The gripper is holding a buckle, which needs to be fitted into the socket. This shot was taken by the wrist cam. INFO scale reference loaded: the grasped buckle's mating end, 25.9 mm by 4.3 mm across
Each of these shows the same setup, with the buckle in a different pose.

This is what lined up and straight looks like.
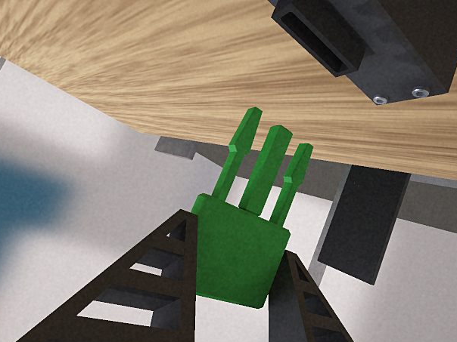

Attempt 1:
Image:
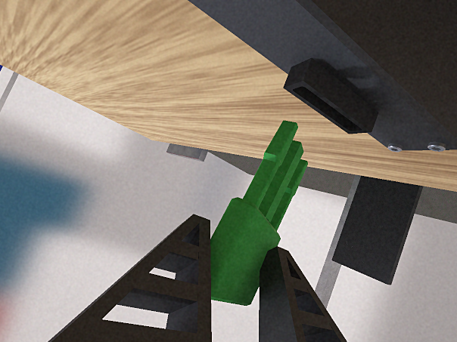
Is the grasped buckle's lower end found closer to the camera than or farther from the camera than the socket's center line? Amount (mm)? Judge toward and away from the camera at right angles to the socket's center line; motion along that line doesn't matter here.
2.7 mm farther
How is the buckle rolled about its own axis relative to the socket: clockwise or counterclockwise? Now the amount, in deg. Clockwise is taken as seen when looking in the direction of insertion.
33° clockwise
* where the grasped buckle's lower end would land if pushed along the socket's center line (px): (310, 109)
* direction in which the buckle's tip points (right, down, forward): [0.46, -0.85, 0.25]
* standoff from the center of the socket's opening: 12.1 mm

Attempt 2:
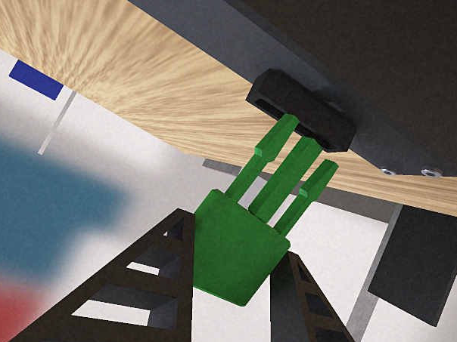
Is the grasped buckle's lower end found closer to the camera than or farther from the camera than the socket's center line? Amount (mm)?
1.0 mm farther
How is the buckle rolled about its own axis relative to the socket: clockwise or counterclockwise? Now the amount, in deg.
14° clockwise
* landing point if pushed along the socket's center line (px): (316, 135)
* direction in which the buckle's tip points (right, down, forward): [0.61, -0.80, 0.00]
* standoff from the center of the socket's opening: 1.9 mm

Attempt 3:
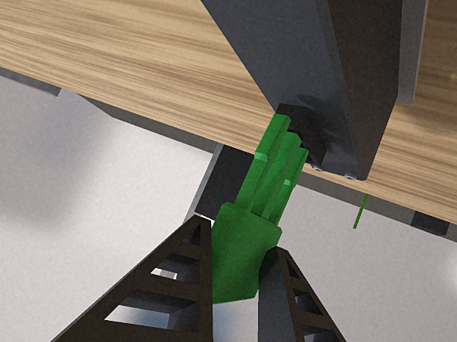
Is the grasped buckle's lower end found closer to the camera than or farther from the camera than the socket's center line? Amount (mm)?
11.5 mm closer
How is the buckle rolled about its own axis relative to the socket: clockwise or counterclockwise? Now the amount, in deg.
1° clockwise
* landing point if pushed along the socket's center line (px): (294, 132)
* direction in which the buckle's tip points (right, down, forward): [0.41, -0.91, 0.10]
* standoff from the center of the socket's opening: 0.7 mm

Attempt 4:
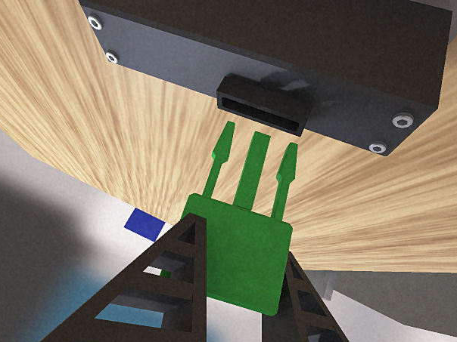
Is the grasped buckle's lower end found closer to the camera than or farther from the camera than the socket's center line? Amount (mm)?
0.4 mm farther
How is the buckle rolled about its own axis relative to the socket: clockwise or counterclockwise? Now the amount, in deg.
10° clockwise
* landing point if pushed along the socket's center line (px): (268, 119)
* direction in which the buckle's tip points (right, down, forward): [0.27, -0.88, 0.39]
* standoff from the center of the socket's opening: 6.8 mm
